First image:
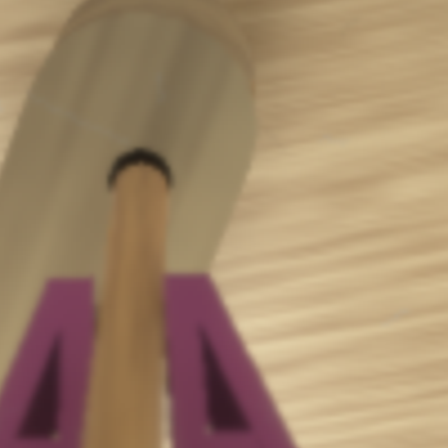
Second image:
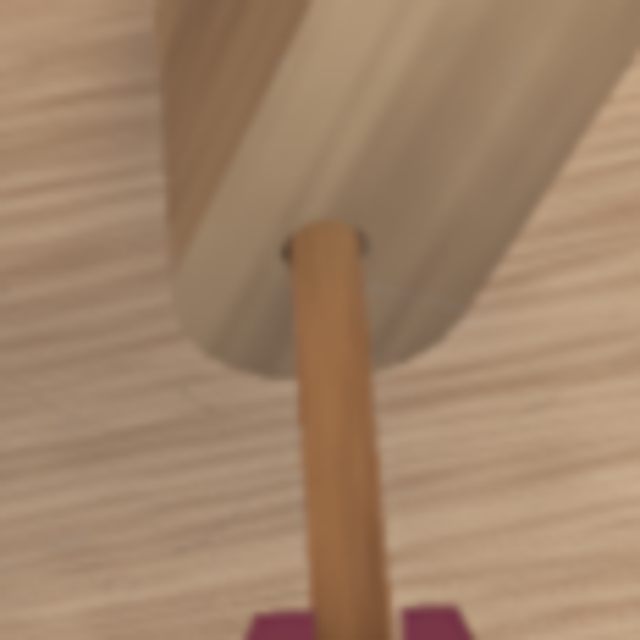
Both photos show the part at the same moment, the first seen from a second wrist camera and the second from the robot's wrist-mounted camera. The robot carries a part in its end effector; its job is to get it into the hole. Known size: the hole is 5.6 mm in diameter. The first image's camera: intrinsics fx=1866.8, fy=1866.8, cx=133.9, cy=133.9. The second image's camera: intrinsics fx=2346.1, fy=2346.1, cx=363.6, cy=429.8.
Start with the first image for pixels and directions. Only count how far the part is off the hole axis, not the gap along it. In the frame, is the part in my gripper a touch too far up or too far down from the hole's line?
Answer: down

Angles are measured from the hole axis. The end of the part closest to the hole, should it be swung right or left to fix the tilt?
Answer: It should be swung right.

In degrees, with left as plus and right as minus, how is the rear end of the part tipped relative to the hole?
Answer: -2°

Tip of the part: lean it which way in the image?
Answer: Right

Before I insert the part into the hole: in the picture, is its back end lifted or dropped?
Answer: Dropped

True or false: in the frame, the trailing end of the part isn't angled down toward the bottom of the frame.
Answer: False

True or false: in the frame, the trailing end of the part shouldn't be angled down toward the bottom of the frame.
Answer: True
